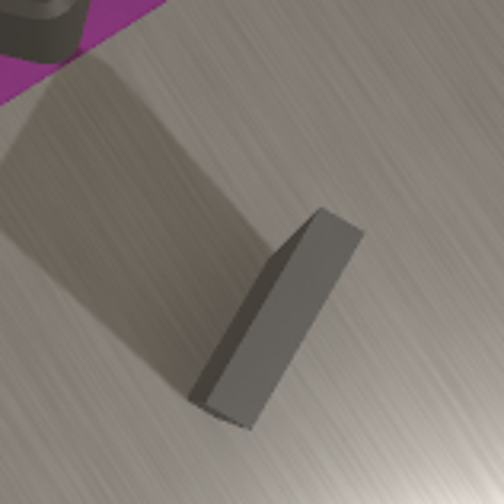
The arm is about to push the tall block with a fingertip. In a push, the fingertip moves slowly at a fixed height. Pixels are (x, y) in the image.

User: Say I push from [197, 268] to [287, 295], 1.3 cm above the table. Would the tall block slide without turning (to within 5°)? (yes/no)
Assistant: no
